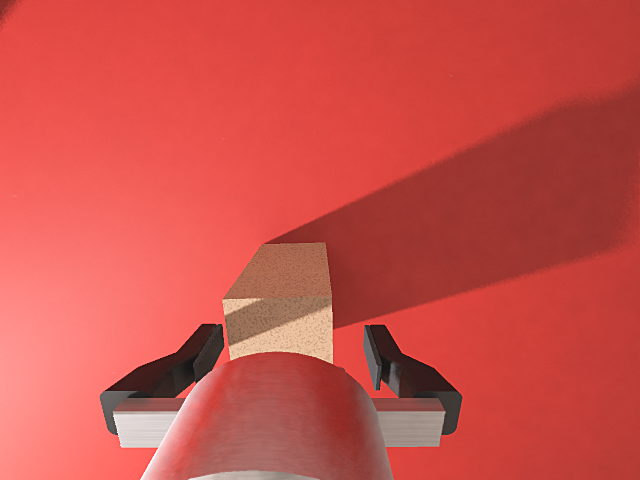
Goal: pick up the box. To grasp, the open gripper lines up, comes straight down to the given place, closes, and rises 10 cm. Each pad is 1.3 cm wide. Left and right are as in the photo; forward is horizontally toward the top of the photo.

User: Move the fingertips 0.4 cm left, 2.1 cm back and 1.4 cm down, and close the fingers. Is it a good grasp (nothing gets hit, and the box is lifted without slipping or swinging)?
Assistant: Yes.

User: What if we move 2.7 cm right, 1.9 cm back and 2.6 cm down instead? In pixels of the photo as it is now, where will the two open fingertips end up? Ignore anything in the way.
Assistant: (286, 336) and (399, 336)

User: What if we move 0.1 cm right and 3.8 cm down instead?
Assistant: (246, 298) and (355, 298)

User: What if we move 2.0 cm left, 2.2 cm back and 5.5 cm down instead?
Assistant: (224, 314) and (320, 314)

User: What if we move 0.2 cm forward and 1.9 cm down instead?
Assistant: (235, 309) and (357, 310)

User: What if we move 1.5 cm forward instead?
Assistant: (220, 308) and (364, 309)

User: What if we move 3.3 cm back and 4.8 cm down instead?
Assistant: (251, 334) and (349, 334)

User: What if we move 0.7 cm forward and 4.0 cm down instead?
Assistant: (244, 287) and (353, 287)

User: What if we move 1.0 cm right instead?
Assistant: (243, 334) and (383, 335)
